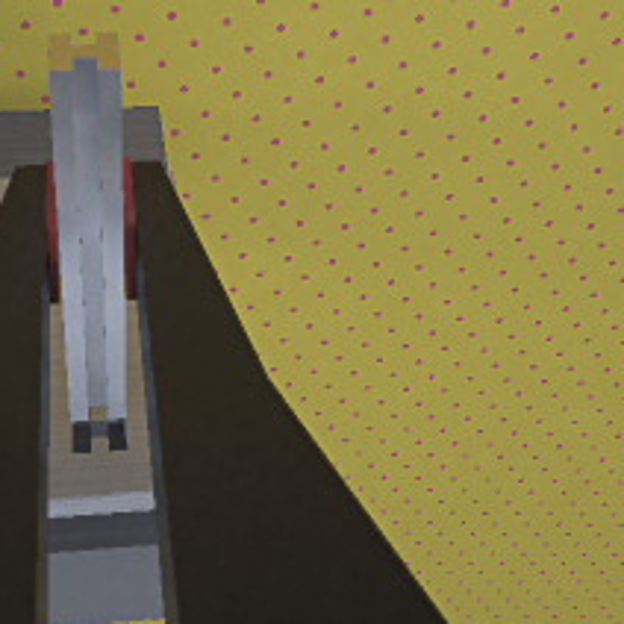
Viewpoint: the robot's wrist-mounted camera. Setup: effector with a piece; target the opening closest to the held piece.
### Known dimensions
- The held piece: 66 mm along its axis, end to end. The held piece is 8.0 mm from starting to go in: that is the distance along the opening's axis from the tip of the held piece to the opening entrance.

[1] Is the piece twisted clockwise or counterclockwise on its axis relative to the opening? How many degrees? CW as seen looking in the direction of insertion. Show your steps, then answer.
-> Across its leading end, its midline runs from (70, 399) to (124, 396)
Matched to the opening, that would run from (70, 399) to (124, 396)
So it's rolled about 0°
Answer: 0°

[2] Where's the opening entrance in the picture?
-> (99, 429)

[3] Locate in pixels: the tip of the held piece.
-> (97, 397)

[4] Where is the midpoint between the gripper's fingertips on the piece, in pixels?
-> (89, 197)

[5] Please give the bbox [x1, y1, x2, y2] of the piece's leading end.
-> [70, 375, 125, 421]

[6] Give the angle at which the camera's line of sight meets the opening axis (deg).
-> 38

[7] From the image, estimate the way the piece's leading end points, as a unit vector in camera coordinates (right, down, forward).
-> [-0.03, 0.81, 0.58]

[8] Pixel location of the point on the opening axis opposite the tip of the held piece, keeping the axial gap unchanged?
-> (98, 397)

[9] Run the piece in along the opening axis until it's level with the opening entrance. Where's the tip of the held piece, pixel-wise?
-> (98, 429)
